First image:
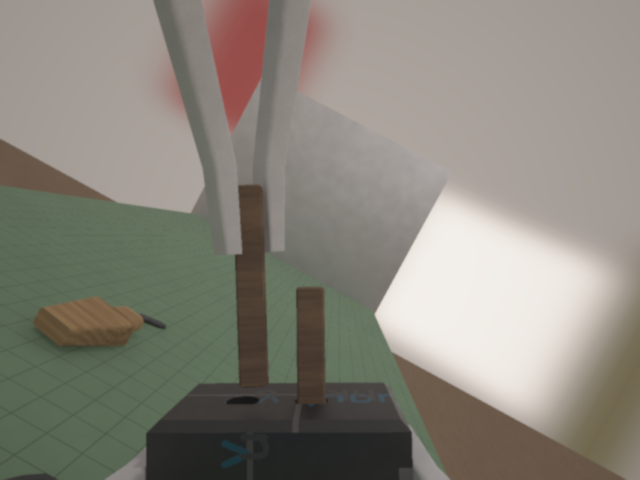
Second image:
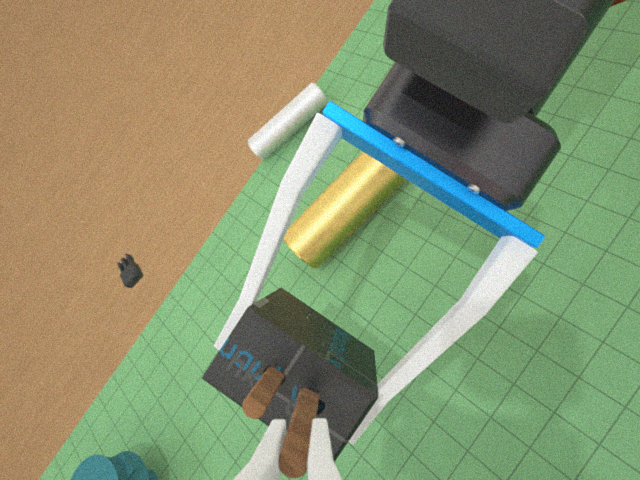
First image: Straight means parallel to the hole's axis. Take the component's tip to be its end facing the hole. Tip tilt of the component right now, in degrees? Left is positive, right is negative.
-2°
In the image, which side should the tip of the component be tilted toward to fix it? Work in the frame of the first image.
Left
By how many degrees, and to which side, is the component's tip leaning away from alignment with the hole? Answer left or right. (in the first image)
2 degrees, right
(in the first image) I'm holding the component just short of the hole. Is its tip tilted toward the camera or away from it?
Away from the camera.
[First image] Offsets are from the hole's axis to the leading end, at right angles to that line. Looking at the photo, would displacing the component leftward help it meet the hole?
Yes
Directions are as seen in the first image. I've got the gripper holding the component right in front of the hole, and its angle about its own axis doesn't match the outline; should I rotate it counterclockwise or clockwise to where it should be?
Rotate it 8° clockwise.
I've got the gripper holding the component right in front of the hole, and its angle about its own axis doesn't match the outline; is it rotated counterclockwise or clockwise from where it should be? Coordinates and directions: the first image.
It's rotated 8° counterclockwise from where it should be.
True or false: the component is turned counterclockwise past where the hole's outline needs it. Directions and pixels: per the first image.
True
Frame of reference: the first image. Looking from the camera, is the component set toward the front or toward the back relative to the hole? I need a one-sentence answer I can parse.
It is set toward the front.
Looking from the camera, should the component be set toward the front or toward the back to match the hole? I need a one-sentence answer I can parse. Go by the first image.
It should be set toward the back.
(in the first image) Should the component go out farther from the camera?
Yes
